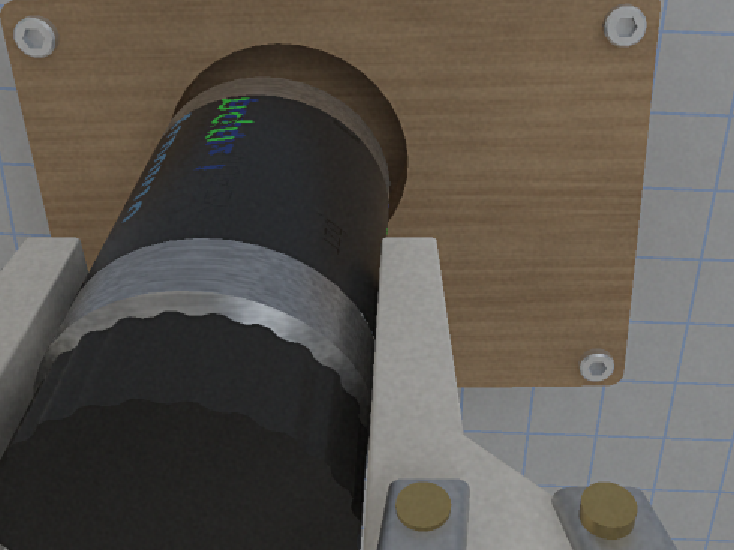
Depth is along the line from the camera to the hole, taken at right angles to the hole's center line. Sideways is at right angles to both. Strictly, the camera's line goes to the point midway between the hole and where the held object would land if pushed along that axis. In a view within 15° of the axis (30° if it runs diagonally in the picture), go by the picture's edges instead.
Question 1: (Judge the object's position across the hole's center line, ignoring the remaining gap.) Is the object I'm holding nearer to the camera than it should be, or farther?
It's farther than it should be.
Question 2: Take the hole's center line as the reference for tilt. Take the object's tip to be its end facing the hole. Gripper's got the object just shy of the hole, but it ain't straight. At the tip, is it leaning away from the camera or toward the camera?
Toward
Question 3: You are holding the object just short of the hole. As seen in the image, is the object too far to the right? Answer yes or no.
No
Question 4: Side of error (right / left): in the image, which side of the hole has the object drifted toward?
Left
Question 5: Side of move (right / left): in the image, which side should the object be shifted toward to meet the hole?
Right
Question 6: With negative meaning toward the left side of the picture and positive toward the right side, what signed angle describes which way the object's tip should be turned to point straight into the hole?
+3°
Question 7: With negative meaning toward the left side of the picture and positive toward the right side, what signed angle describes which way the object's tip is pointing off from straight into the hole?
-3°
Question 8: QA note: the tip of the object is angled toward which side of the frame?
Left
